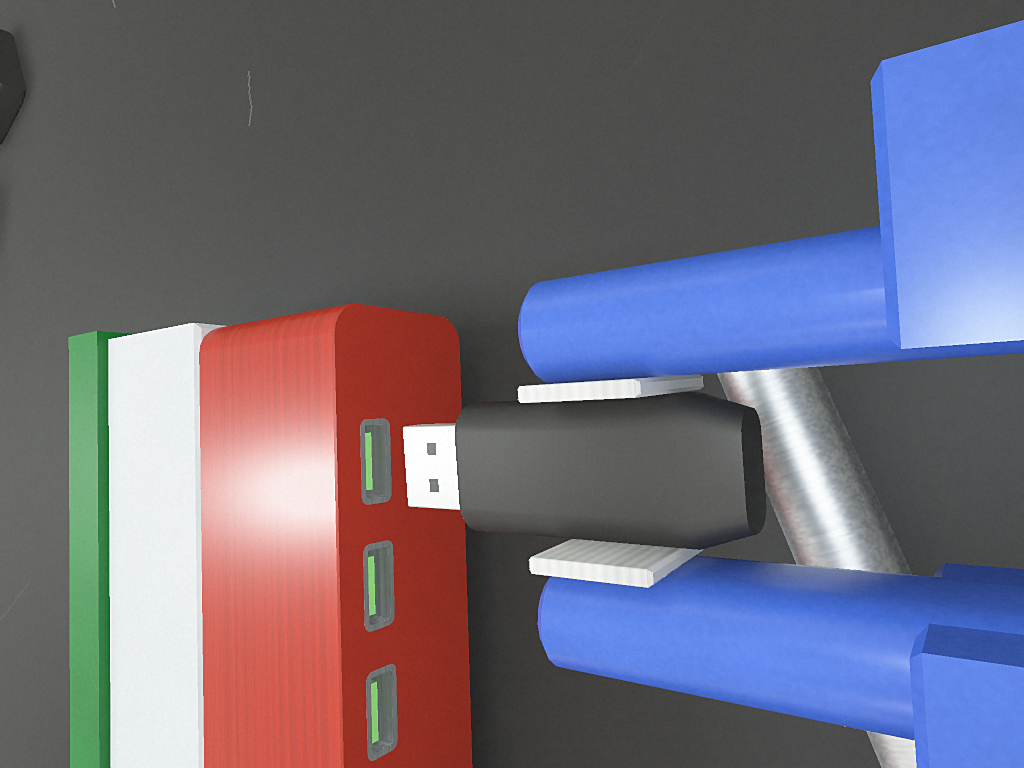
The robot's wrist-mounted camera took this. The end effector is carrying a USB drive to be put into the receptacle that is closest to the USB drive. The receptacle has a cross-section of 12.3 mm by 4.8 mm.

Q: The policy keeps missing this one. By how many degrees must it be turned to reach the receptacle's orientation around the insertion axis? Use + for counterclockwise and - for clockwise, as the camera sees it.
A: -3°
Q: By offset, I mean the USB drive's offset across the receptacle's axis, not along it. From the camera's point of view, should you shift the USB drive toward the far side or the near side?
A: The far side
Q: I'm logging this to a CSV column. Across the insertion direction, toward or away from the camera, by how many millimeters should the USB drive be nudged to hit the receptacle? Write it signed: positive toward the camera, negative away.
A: -5.2
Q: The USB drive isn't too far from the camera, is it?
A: No, it isn't.
